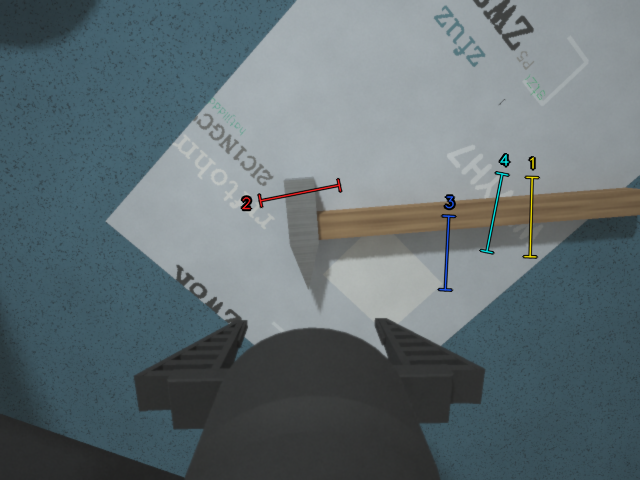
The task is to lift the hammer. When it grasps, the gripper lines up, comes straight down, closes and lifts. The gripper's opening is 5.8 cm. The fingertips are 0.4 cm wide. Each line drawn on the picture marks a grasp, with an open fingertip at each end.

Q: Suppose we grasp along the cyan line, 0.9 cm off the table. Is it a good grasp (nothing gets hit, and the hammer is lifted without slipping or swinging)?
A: No.
